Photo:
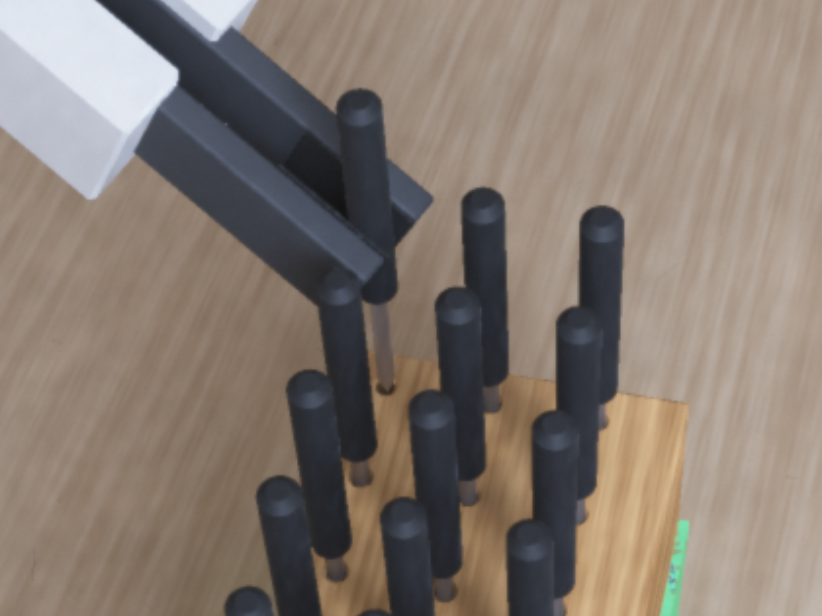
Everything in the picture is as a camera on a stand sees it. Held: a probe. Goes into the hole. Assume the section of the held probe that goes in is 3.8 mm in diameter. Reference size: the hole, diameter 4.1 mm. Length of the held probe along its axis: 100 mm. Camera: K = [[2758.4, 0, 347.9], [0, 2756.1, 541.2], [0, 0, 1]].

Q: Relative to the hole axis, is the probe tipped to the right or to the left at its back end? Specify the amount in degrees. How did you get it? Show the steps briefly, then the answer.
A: Tip at (387, 390)
50 mm back along its center line: (374, 257)
If it were straight, that would be at (374, 257)
The difference has a component of 0.0 px to the left
At about 5.12 px/mm, that's 0.0 / 5.12 = 0.0 mm
Its back end leans asin(0.0 / 50) = 0° that way
Final answer: 0°

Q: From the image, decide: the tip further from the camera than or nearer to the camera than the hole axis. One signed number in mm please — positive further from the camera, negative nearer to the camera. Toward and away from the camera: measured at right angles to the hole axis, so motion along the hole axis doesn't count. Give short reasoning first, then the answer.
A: Tip at (387, 390), hole at (385, 385)
Gap along the axis ≈ 1.2 mm
Pushed straight in, it lands at (387, 393)
Its miss has a component of 8.2 px nearer to the camera
Scale that way ≈ 4.03 px/mm
Offset = 8.2 / 4.03 = 2.0 mm
Final answer: -2.0

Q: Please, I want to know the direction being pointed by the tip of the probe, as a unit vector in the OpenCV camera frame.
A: [0.06, 0.47, 0.88]
